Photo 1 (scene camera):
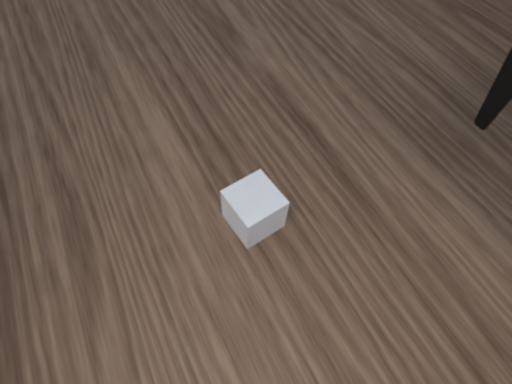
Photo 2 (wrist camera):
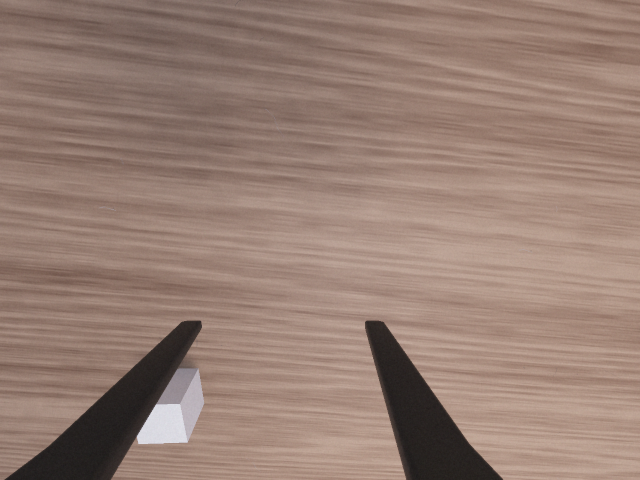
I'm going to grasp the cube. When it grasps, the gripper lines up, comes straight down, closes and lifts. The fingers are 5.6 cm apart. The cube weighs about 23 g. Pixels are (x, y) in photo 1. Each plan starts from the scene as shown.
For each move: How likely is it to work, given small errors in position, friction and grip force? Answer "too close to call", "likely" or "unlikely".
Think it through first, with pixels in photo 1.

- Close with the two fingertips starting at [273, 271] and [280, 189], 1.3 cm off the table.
Way in: clear.
The fingers overlap it by 1.6 cm from their tips.
They meet a corner or a slope.
That's too steep for friction to hold.
Answer: unlikely

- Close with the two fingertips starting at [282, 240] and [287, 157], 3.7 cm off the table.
Way in: clear.
Between the pads: nothing. They close 0.7 cm short of it.
Answer: unlikely

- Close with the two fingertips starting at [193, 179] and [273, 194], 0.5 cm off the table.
Way in: clear.
The fingers overlap it by 2.5 cm from their tips.
They only catch its edge, so the first finger pushes it aside.
Answer: unlikely
